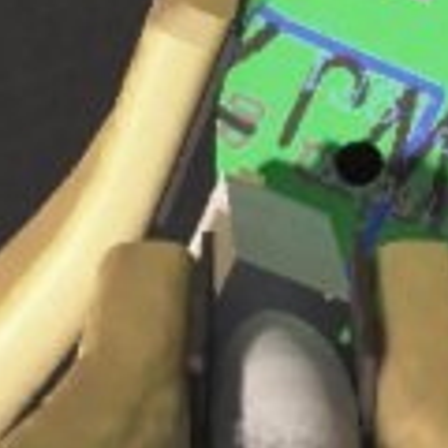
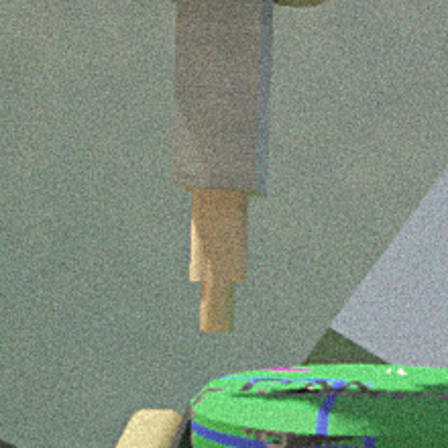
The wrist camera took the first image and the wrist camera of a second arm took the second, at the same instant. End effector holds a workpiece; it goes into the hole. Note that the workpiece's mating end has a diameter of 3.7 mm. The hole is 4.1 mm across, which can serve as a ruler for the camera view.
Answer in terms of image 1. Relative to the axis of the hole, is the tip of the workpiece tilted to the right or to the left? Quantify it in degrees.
4° left
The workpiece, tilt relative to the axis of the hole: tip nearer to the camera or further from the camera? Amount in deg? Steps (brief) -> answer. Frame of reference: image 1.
If it were straight, the workpiece would be seen about 19° from end-on
It's seen about 16° from end-on
Its tail end leans 19 - 16 = 3° nearer to the camera, so its tip points further from the camera
=> 3° further
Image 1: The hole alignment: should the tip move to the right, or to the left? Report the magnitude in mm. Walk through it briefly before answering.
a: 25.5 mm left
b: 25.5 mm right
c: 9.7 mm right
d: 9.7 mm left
Tip at (243,189), hole at (359,163)
Gap along the axis ≈ 6.9 mm
Pushed straight in, it lands at (245,162)
Its miss has a component of 113.9 px to the left
Scale that way ≈ 11.71 px/mm
Offset = 113.9 / 11.71 = 9.7 mm
=> c
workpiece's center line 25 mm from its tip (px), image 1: (260,285)
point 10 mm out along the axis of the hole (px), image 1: (363,203)
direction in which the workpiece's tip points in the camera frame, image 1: [-0.06, -0.34, 0.94]
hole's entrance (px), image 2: (302,390)
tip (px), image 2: (217,331)
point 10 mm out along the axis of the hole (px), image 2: (302,301)
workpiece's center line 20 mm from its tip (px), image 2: (222,141)
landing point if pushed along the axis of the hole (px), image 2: (218,394)
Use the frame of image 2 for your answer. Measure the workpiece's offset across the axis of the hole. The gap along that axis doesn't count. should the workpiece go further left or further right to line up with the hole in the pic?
further right
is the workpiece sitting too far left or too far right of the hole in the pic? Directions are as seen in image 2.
too far left
